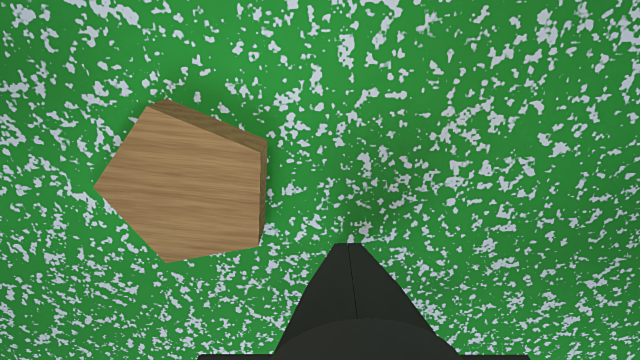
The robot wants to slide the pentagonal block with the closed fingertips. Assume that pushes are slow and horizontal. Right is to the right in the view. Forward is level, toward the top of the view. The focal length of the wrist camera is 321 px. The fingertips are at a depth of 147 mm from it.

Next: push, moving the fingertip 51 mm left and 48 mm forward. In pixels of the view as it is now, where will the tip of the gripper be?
[222, 151]

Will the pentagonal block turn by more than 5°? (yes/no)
yes

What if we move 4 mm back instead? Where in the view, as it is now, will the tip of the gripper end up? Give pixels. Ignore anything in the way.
[347, 258]

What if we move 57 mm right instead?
[472, 251]

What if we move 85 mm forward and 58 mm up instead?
[384, 66]
